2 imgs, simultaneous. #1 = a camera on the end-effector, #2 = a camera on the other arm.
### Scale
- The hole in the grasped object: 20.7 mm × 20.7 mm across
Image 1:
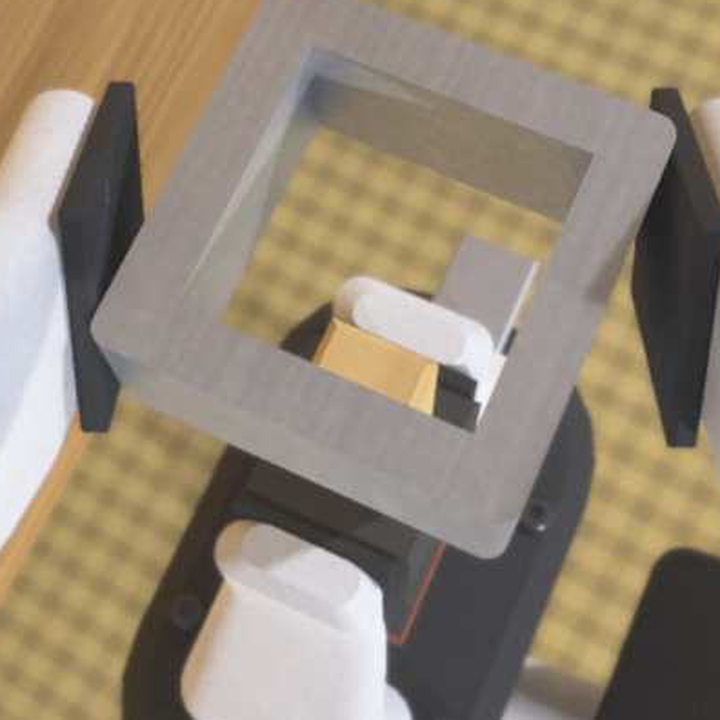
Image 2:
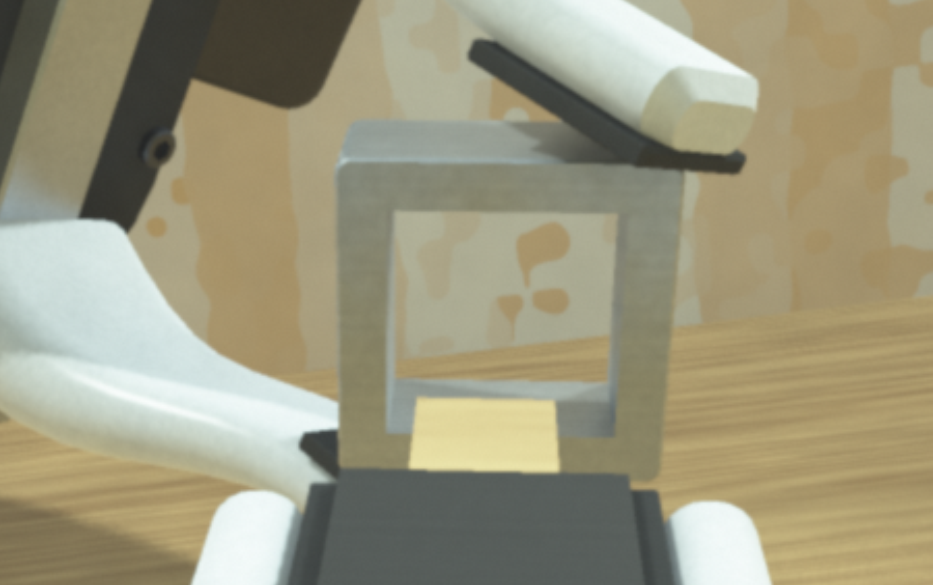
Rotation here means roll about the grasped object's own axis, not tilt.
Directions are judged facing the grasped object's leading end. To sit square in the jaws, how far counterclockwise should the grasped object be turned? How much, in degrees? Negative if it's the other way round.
-23
